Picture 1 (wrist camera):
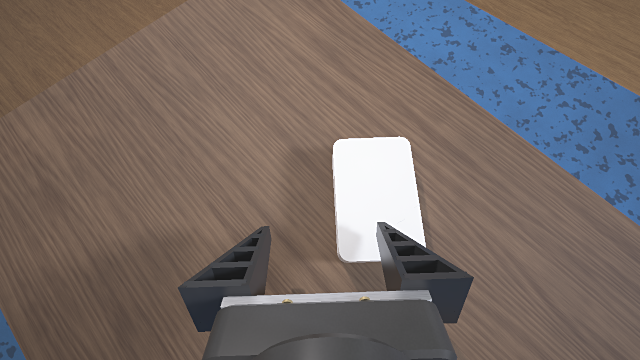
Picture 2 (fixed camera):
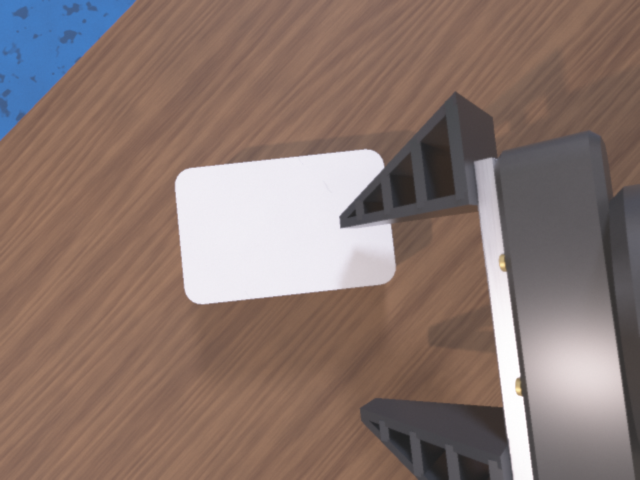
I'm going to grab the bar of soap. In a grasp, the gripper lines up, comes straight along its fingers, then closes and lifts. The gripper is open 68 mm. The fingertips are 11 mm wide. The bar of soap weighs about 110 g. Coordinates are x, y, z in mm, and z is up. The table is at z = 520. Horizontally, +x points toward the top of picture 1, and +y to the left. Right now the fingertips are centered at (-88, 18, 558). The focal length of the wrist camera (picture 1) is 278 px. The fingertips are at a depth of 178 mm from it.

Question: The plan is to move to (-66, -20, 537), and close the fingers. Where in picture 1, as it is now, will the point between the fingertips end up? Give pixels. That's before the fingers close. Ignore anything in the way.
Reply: (375, 205)

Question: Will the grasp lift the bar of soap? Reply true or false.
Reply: true
